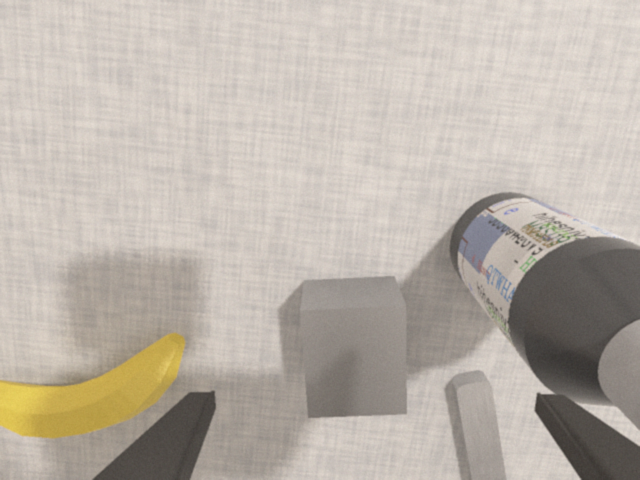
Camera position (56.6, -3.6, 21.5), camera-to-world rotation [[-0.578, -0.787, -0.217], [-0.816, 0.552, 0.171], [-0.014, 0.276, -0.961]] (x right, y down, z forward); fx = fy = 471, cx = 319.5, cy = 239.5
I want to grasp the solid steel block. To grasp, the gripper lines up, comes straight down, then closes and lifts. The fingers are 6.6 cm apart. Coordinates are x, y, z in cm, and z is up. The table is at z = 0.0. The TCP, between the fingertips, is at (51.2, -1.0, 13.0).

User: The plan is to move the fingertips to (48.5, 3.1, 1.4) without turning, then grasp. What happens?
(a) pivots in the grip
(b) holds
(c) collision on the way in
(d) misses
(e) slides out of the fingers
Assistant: c

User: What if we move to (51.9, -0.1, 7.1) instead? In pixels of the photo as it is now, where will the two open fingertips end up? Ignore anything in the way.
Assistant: (223, 289) and (424, 289)

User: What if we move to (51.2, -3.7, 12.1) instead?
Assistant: (322, 310) and (628, 312)
